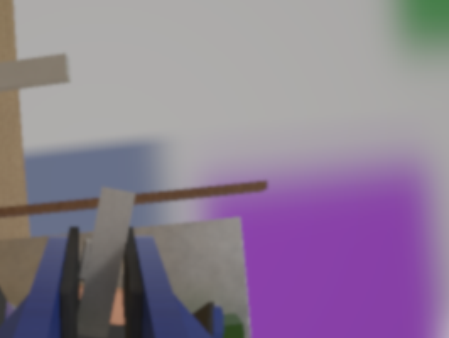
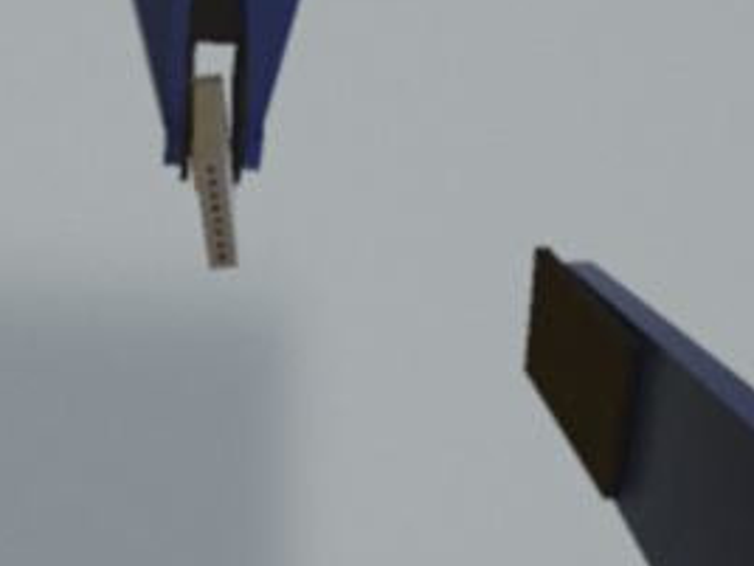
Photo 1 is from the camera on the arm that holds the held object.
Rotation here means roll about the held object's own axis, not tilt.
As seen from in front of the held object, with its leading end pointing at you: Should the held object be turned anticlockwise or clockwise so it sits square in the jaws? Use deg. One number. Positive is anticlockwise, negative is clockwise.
-10.8

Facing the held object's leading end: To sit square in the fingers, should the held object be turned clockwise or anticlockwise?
clockwise

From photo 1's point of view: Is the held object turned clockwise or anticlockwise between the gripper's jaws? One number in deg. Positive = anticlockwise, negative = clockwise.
-10.8

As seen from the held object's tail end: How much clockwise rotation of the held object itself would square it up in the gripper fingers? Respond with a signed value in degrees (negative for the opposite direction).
-10.8

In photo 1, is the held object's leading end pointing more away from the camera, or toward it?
away
